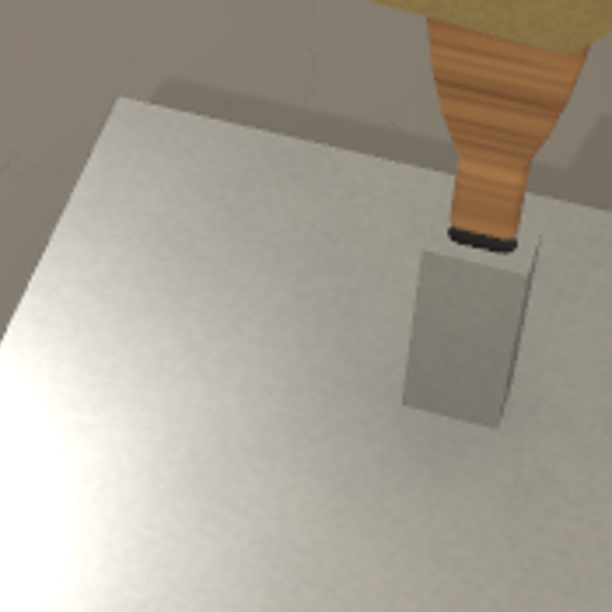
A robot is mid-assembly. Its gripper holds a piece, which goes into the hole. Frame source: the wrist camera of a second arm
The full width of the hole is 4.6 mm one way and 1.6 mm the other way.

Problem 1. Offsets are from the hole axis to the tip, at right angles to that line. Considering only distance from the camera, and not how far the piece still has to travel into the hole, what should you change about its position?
Move it farther from the camera
